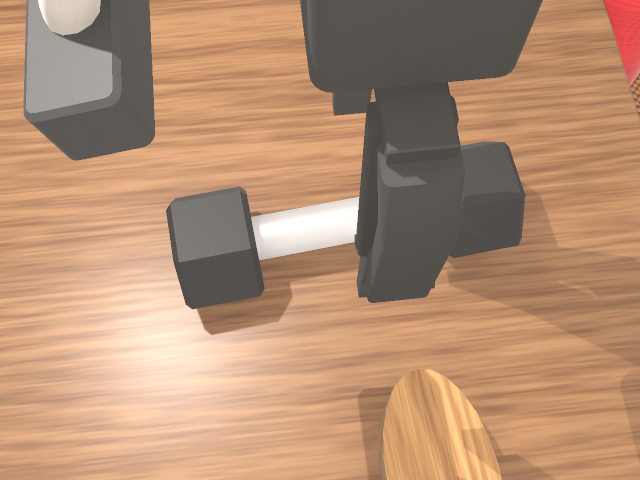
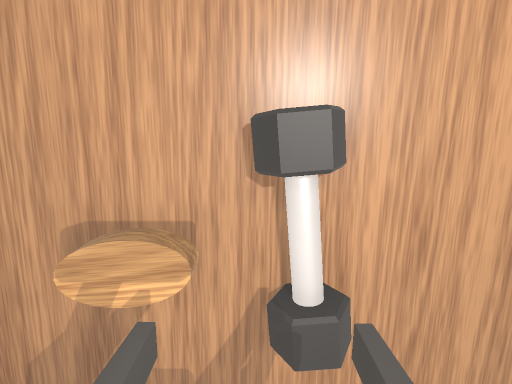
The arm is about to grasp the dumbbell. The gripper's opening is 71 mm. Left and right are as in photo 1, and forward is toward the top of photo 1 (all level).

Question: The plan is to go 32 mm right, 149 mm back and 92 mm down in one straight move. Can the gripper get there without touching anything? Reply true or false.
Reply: true
